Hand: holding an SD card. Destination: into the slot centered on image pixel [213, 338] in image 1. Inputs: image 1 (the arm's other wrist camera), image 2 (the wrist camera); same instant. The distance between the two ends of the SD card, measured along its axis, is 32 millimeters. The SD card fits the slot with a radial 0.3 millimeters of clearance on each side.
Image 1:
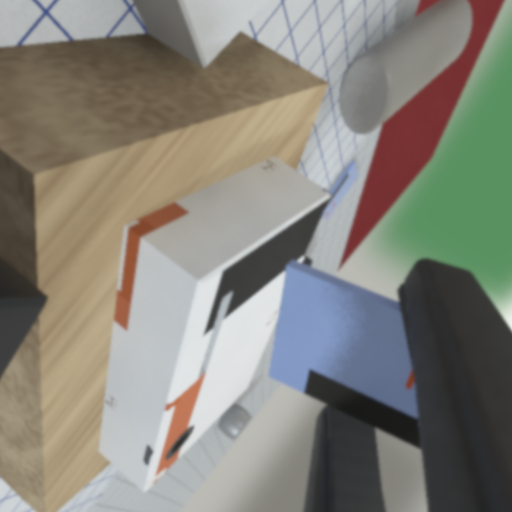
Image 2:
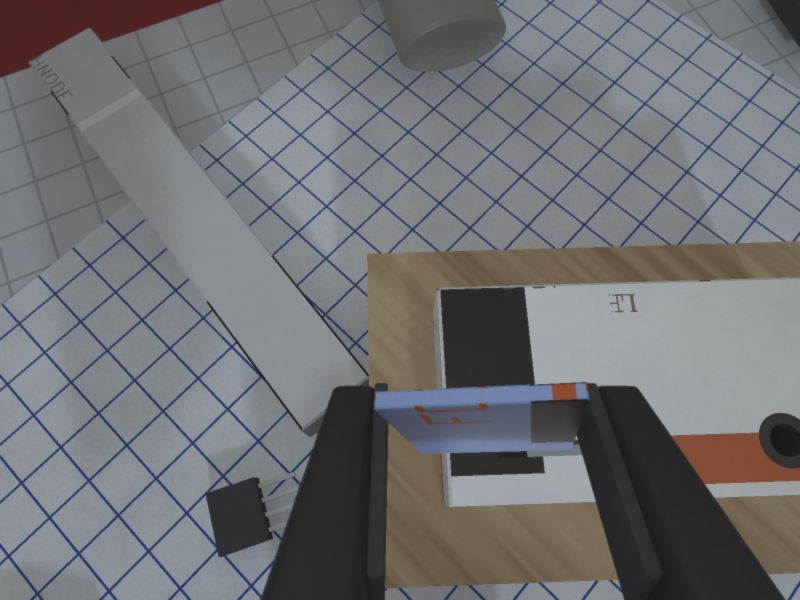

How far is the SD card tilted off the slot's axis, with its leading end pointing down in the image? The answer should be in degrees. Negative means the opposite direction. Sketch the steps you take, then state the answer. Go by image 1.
Leading end at (279, 321)
20 mm back along its center line: (392, 372)
If it were straight, that would be at (379, 396)
The difference has a component of 26.2 px up in the image
At about 6.45 px/mm, that's 26.2 / 6.45 = 4.1 mm
Its tail end leans asin(4.1 / 20) = 12° that way, so its leading end points down in the image
=> +12
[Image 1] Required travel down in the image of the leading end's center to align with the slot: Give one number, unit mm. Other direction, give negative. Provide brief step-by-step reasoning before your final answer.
Leading end at (279, 321), slot at (213, 338)
Gap along the axis ≈ 10.5 mm
Pushed straight in, it lands at (230, 285)
Its miss has a component of 52.0 px up in the image
Scale that way ≈ 5.68 px/mm
Offset = 52.0 / 5.68 = 9.2 mm
=> +9.2
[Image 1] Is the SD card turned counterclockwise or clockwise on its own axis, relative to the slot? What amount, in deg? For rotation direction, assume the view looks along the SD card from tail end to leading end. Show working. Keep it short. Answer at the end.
Across its leading end, its midline runs from (270, 372) to (289, 262)
Matched to the slot, that would run from (271, 371) to (287, 263)
So it's rolled about 2° clockwise
=> Clockwise, 2°
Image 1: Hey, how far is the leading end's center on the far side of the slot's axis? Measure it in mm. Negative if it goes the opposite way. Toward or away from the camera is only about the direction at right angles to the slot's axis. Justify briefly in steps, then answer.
Image 1: leading end at (279, 321), slot at (213, 338)
Image 2: leading end at (494, 445), slot at (565, 447)
Let g be the gap along the axis, d the offset away from image 1's camera, and s the offset downward in image 1
s ≈ -9.2 mm
In image 1 it looks 6.7 mm out along the axis: 0.96 g + 0.29 d + 0.01 s = 6.7
In image 2 it looks -10.6 mm out along the axis: 0.28 g + 0.87 d + 0.41 s = -10.6
Solving: g = 10.5 mm, d = -11.2 mm
=> -11.2
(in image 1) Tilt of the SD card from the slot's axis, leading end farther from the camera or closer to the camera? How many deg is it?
Farther, 6°
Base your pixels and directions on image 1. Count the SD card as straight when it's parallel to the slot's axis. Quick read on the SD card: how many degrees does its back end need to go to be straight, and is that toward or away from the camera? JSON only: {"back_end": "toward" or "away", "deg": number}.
{"back_end": "away", "deg": 6}
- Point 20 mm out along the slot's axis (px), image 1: (297, 404)
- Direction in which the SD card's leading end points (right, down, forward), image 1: [-0.90, -0.36, 0.27]
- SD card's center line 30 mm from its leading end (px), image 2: (478, 400)
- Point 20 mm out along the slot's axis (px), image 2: (602, 436)
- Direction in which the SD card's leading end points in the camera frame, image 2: [0.20, 0.41, 0.89]
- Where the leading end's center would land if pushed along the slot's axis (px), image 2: (484, 450)
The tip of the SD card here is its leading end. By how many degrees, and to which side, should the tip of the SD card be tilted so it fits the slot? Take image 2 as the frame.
12° to the left
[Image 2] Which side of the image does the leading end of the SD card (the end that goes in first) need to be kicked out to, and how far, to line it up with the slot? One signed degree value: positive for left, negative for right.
12°
